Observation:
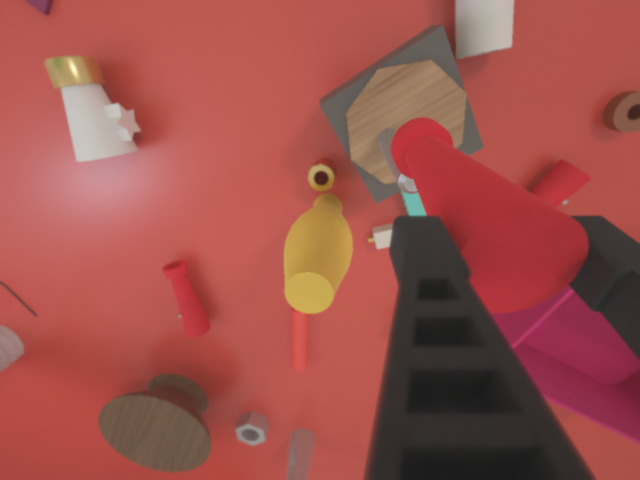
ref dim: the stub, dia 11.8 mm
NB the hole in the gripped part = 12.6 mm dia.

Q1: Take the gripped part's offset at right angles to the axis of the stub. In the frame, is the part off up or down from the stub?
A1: up

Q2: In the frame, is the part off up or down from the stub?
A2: up
